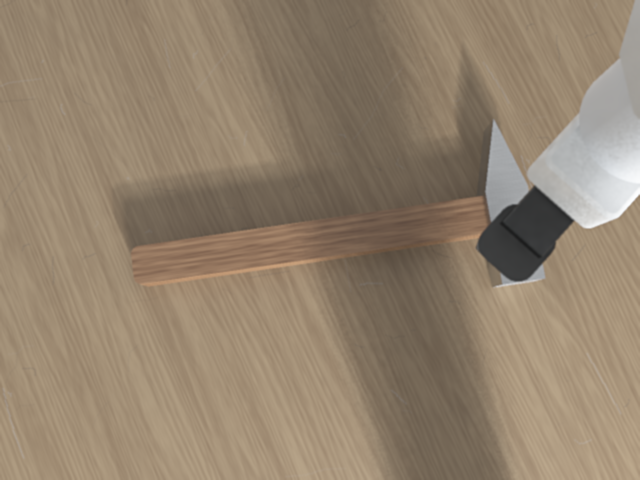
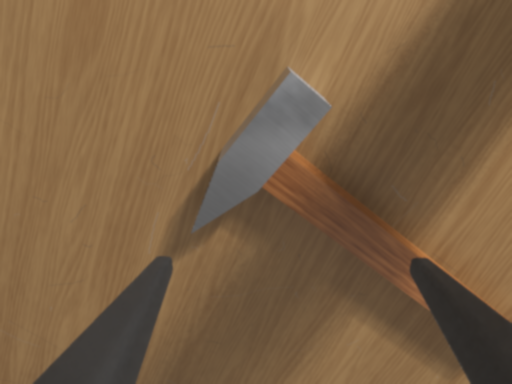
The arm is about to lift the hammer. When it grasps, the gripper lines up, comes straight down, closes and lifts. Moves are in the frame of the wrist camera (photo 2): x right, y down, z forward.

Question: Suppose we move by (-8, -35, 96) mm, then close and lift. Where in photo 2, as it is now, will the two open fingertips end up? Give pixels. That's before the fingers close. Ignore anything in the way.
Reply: (196, 172) and (326, 172)

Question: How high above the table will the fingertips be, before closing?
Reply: 17 mm

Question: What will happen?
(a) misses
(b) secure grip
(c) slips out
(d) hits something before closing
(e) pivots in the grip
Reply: c

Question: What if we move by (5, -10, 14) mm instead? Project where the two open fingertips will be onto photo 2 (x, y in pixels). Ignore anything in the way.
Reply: (195, 227) and (407, 228)

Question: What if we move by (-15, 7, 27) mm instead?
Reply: (150, 267) and (342, 269)

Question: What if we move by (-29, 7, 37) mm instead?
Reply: (124, 263) and (304, 264)

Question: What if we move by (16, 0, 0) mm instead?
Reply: (220, 263) and (459, 265)

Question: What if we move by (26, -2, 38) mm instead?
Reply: (253, 240) and (432, 241)

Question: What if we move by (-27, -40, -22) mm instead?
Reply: (51, 128) and (344, 128)

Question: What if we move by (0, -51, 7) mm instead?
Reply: (177, 113) and (401, 113)
